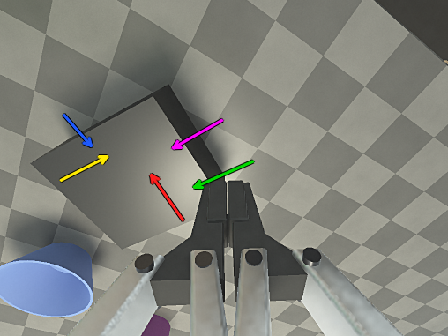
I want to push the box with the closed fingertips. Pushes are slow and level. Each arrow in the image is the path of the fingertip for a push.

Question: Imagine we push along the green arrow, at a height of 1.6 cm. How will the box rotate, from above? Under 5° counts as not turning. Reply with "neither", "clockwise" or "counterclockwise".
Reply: clockwise
